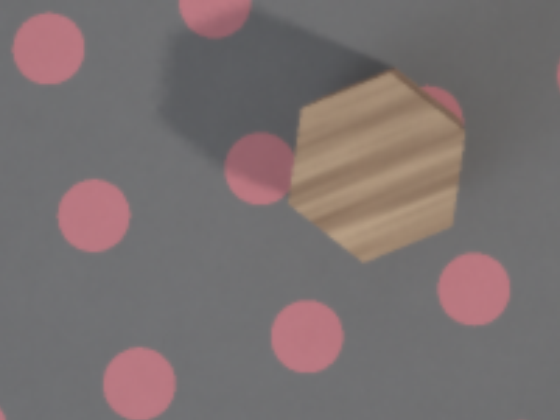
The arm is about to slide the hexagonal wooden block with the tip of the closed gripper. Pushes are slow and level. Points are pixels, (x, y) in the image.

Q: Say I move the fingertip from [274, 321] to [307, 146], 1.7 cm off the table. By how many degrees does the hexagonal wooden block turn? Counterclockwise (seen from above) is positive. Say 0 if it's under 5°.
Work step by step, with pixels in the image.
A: In the image, it goes mostly up.
The center of mass is at [380, 157].
The push's line passes left of the center of mass.
Pushing up, left of the center of mass, turns it clockwise.
Answer: -40
